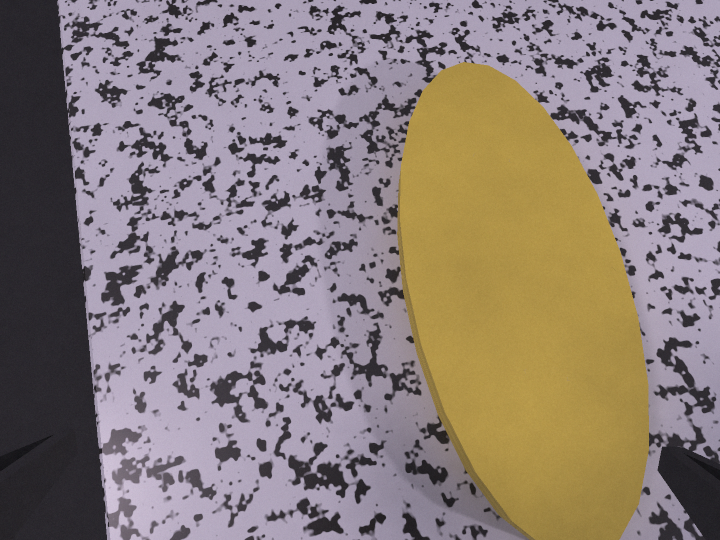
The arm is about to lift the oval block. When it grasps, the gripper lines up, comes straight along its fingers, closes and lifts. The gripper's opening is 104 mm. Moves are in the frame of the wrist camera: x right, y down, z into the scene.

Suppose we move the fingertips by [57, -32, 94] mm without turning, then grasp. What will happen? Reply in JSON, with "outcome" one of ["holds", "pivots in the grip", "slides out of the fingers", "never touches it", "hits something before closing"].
{"outcome": "holds"}

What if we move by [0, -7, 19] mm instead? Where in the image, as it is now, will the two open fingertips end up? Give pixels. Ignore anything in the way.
[125, 377] and [606, 390]

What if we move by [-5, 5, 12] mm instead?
[86, 445] and [602, 461]
